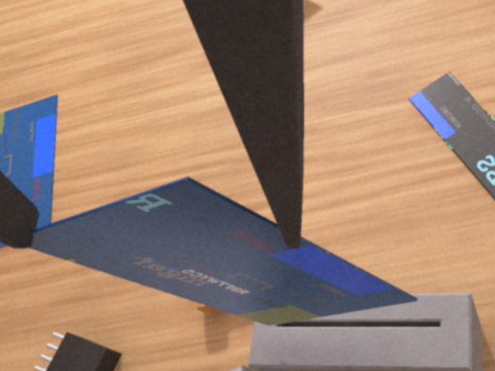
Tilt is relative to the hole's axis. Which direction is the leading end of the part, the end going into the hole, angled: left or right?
right
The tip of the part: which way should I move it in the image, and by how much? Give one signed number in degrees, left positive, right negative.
18°
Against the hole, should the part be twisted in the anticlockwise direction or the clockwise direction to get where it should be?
clockwise
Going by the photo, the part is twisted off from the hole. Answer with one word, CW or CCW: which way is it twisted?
CCW
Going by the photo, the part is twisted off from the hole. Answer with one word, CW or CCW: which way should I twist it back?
CW
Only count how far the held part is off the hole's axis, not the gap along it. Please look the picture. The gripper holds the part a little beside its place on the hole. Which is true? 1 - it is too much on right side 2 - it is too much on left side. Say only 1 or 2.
2
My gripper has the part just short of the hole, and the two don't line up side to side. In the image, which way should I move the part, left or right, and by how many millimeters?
Right, 1.5 mm
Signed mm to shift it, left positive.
-1.5 mm
